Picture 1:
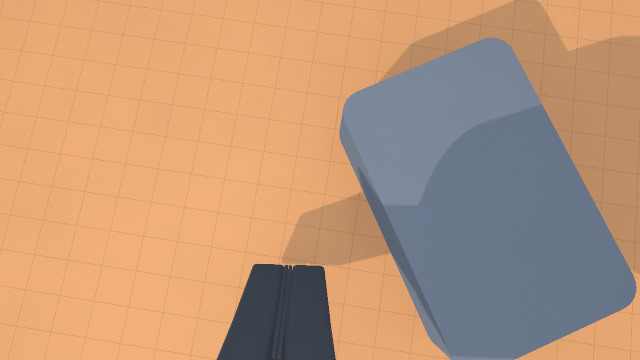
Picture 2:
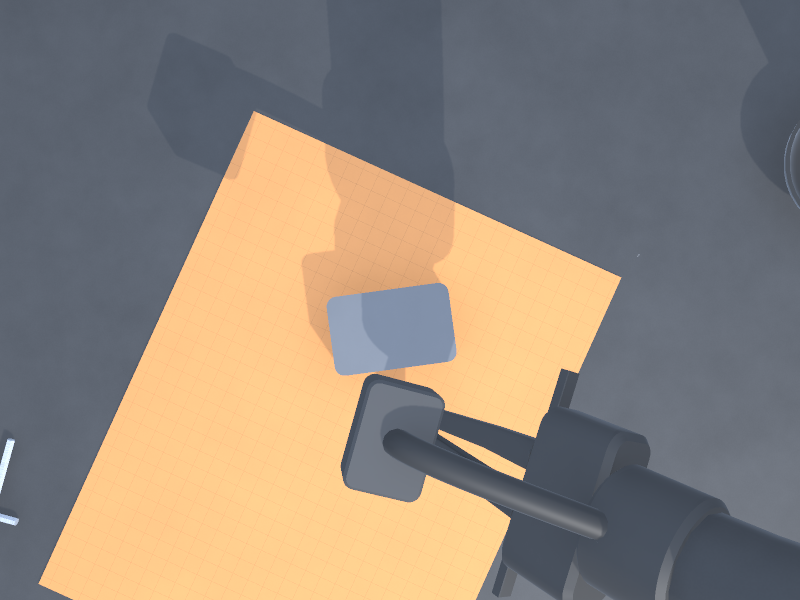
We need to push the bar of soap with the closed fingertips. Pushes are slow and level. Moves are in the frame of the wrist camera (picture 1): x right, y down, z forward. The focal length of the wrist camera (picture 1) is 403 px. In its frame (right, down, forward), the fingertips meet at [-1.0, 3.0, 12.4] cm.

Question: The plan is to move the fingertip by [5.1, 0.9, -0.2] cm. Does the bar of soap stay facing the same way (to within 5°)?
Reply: No.
